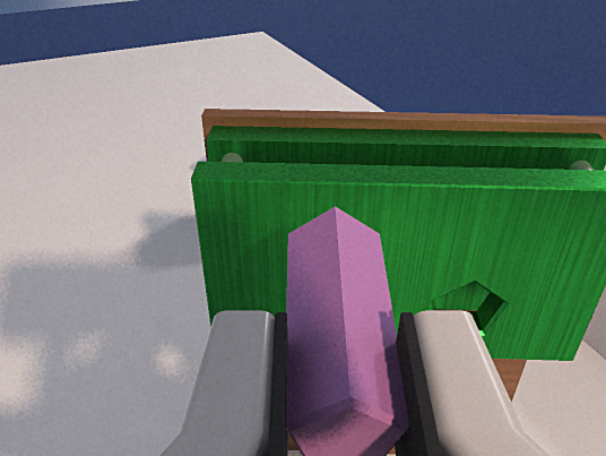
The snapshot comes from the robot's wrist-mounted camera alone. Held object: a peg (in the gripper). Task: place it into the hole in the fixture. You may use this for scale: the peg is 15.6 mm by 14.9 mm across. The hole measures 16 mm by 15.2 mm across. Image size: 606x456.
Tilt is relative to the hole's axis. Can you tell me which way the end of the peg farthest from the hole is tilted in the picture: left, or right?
Right
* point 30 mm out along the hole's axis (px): x=497, y=417
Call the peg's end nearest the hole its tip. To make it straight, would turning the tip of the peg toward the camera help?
No
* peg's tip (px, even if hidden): x=333, y=242
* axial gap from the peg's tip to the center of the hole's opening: 17.8 mm
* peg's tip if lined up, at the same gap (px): x=483, y=369
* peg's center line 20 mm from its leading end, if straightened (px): x=333, y=320
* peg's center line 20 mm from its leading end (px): x=338, y=326
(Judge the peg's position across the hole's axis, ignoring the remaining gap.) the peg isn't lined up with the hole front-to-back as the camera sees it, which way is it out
forward, toward the camera
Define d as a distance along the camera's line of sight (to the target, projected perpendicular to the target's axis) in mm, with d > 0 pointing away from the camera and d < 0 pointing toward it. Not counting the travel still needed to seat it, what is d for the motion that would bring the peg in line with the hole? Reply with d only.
38.0
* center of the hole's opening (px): x=467, y=311
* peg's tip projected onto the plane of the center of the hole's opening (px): x=333, y=191
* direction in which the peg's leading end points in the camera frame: [0.00, -0.67, 0.75]
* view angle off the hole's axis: 44°
